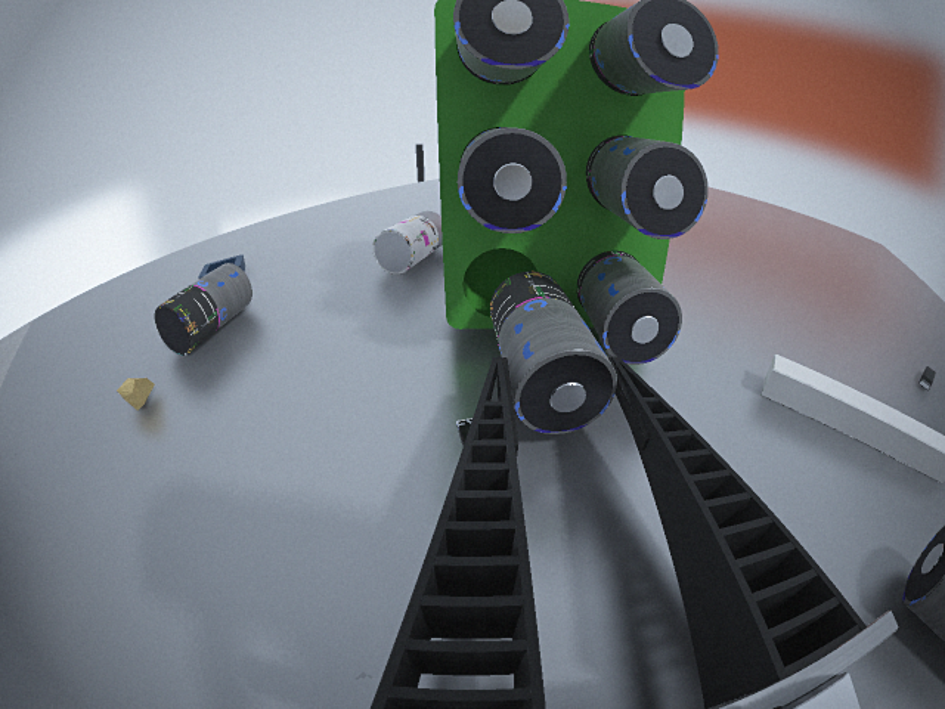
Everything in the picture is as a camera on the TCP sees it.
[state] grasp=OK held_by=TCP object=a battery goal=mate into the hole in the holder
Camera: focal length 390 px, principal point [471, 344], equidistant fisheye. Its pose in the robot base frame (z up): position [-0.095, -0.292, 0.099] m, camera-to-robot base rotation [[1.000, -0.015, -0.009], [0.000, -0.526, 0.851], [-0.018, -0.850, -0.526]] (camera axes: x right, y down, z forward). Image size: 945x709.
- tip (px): [527, 306]
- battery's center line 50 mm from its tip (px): [558, 374]
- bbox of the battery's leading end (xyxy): [490, 271, 564, 339]
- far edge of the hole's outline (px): [509, 317]
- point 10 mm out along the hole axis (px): [503, 294]
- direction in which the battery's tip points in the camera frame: [-0.08, -0.53, 0.85]
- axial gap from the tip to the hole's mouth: 7.6 mm
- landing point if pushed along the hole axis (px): [525, 299]
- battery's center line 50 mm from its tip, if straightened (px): [546, 374]
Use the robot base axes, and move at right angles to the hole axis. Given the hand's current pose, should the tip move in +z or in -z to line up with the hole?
+z
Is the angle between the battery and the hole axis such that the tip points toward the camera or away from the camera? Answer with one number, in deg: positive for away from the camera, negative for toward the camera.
-1
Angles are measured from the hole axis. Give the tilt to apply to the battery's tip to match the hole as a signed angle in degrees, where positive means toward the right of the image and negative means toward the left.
+4°
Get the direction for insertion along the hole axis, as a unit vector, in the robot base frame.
[0.00, 1.00, 0.00]
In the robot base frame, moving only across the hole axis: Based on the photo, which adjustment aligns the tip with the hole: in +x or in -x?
-x
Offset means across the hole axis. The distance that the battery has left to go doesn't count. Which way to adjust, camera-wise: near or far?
Near.
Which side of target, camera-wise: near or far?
Far.
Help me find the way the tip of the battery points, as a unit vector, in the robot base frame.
[-0.08, 1.00, 0.00]
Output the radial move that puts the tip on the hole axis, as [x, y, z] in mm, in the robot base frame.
[-11.0, 0.0, 7.0]
